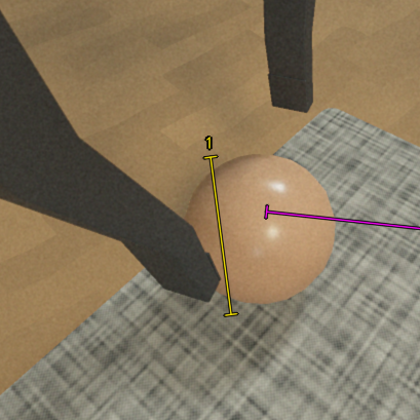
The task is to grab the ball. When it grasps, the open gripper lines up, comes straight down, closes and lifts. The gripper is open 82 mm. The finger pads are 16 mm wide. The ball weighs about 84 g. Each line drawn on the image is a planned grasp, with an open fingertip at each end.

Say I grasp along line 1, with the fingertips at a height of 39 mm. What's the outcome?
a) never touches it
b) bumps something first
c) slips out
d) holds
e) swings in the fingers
d
